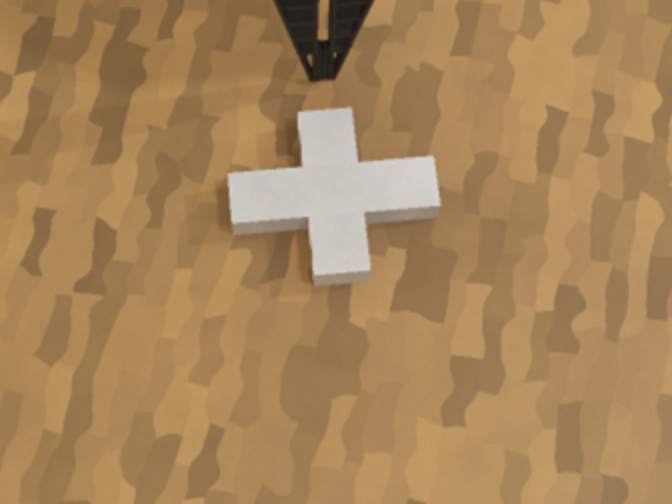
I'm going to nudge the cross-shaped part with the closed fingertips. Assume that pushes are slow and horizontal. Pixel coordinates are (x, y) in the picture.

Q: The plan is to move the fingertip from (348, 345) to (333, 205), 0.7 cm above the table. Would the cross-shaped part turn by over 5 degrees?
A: No
